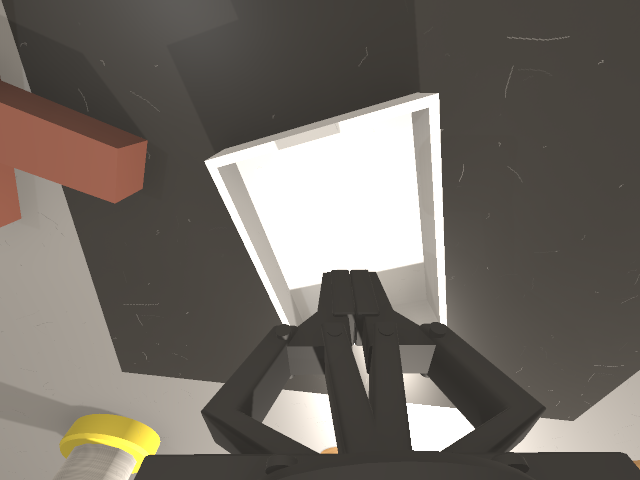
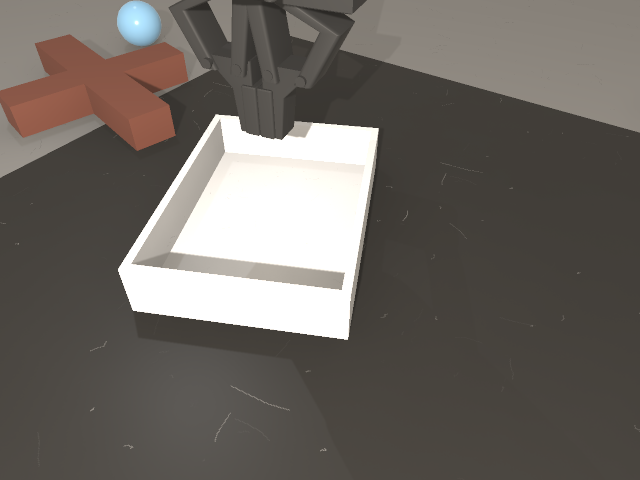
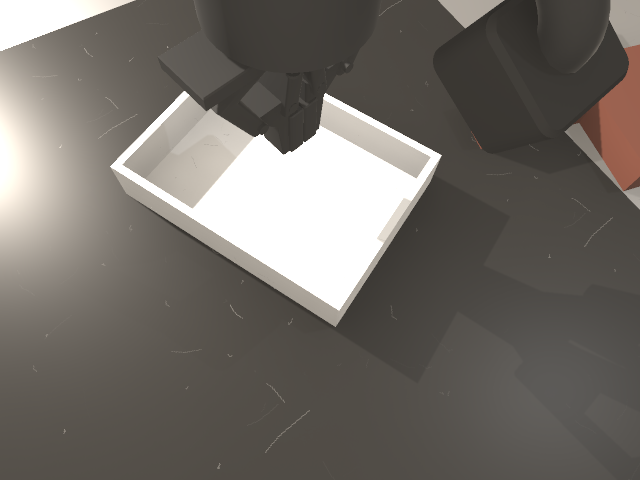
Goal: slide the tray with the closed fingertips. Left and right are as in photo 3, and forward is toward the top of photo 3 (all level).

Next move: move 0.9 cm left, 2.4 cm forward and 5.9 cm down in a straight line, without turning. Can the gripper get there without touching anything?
No
